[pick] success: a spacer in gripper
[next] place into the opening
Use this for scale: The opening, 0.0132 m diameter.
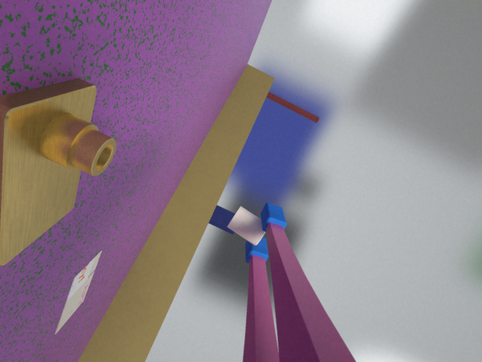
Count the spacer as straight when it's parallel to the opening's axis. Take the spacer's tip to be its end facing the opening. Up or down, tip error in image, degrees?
Up 8°
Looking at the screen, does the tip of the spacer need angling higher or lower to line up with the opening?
Lower
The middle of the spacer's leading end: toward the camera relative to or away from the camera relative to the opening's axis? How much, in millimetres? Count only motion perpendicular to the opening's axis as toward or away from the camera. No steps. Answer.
toward, 0.6 mm
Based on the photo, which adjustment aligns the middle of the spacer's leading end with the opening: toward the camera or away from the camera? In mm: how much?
away, 0.6 mm
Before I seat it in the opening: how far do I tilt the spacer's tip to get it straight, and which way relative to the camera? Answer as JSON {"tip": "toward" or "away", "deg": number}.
{"tip": "toward", "deg": 6}
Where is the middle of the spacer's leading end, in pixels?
[234, 216]
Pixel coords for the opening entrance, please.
[104, 157]
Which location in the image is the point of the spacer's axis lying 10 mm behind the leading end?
[250, 227]
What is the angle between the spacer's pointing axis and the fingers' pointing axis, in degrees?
73°
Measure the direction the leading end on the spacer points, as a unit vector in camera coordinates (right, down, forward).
[-0.84, -0.55, 0.06]
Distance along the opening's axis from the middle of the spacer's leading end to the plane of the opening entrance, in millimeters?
71.1 mm
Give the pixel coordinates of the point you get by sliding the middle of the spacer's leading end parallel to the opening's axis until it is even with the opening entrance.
[105, 155]
